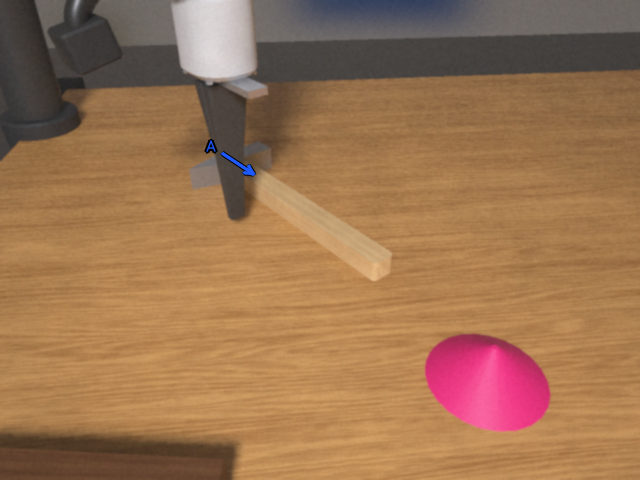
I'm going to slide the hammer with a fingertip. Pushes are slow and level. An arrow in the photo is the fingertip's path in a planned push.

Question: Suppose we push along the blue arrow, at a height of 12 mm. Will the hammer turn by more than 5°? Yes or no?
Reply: No
